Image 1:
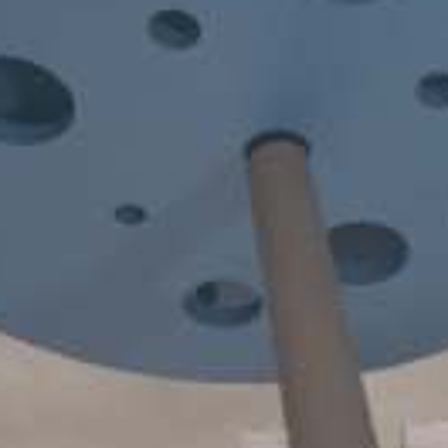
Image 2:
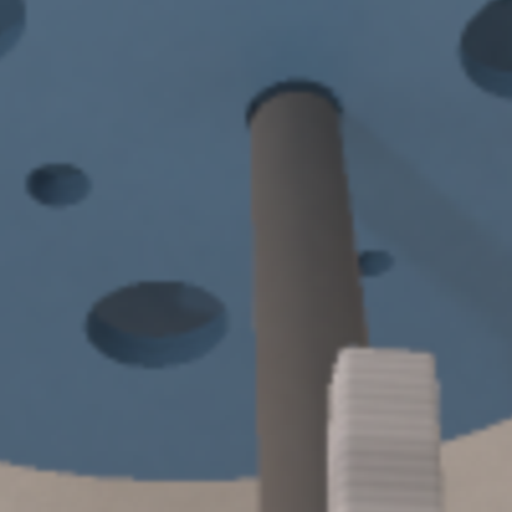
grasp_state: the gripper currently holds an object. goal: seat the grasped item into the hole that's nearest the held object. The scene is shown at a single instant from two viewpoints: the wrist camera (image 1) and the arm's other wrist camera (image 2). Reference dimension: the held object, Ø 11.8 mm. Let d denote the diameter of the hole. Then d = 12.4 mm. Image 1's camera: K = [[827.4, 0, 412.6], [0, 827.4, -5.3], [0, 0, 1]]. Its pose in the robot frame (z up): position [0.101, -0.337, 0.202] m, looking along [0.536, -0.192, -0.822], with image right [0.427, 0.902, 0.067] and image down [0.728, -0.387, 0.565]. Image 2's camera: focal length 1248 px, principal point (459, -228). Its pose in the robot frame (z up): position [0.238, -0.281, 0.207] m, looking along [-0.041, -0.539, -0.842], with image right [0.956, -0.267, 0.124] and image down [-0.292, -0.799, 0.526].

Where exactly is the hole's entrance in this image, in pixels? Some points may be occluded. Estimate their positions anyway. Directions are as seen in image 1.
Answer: (277, 155)
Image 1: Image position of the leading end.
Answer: (276, 164)
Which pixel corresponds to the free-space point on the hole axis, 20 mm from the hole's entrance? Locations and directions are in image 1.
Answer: (270, 240)
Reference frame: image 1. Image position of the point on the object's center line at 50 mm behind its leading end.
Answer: (328, 420)
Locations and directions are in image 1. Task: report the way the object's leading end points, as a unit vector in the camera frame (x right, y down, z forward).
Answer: [-0.27, -0.56, 0.79]
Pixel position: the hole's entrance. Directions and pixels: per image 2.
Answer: (295, 115)
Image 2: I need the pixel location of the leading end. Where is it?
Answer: (295, 129)
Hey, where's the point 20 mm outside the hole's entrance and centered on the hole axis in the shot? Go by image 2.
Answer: (298, 241)
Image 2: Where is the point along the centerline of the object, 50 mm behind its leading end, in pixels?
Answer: (320, 447)
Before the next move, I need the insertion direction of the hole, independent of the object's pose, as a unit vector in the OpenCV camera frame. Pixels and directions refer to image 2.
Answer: [-0.12, -0.53, 0.84]
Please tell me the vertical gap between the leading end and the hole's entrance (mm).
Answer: 2.5 mm
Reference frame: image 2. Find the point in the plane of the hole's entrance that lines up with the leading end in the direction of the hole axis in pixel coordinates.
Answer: (295, 115)
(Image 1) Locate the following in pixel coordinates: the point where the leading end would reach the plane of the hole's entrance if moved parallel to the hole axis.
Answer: (277, 154)
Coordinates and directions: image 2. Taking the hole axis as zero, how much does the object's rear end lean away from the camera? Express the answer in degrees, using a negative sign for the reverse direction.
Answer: -11.8
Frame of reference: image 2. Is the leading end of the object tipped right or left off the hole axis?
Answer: Left
